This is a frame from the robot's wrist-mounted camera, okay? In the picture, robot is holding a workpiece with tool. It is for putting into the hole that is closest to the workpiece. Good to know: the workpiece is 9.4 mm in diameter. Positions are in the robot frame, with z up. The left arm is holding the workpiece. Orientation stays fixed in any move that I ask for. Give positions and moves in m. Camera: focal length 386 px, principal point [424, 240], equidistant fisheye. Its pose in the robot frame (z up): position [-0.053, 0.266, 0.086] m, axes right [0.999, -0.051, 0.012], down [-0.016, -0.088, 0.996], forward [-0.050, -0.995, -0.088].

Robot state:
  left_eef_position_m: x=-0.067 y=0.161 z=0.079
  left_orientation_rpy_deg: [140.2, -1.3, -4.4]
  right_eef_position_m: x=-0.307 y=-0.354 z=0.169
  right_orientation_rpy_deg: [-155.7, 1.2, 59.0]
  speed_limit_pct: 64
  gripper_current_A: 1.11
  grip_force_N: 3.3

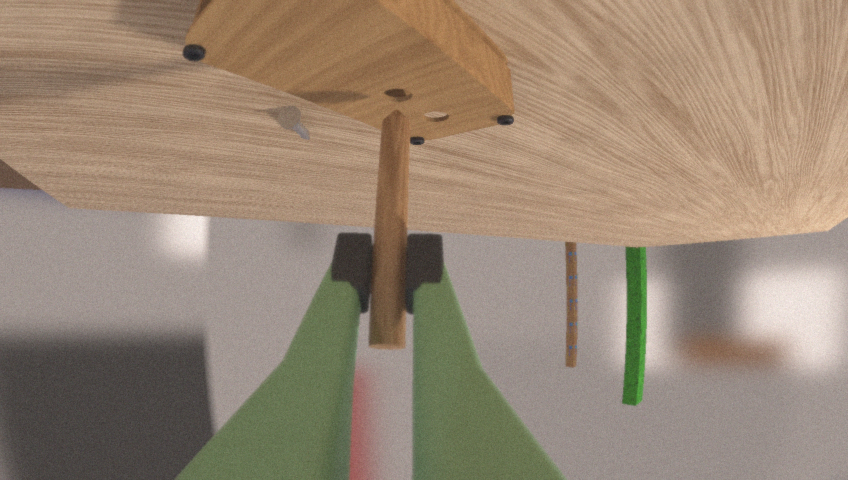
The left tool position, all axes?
x=-0.067 y=0.161 z=0.079
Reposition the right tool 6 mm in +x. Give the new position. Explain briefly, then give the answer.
Now at x=-0.307 y=-0.354 z=0.169
Move by x=0.006 y=0.000 z=0.000
x: -0.307 + 0.006 = -0.301
y: -0.354 + 0.000 = -0.354
z: 0.169 + 0.000 = 0.169
=> x=-0.301 y=-0.354 z=0.169
